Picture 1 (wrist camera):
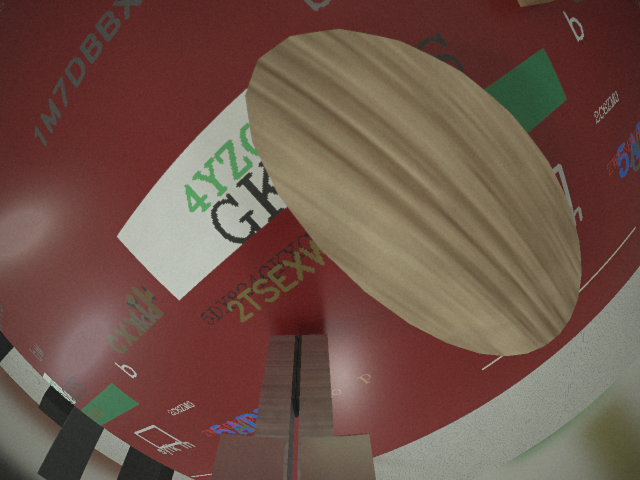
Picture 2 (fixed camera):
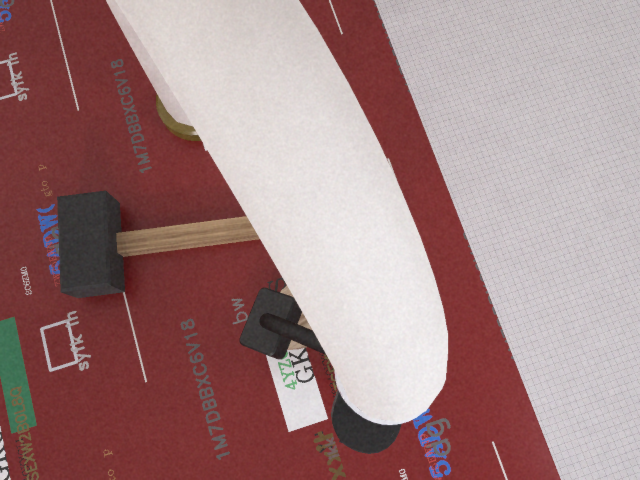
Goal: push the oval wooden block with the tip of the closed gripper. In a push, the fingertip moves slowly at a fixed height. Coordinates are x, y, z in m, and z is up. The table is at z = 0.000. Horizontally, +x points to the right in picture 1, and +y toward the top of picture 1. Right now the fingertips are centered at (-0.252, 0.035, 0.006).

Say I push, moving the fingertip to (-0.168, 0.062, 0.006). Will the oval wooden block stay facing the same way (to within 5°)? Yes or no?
No
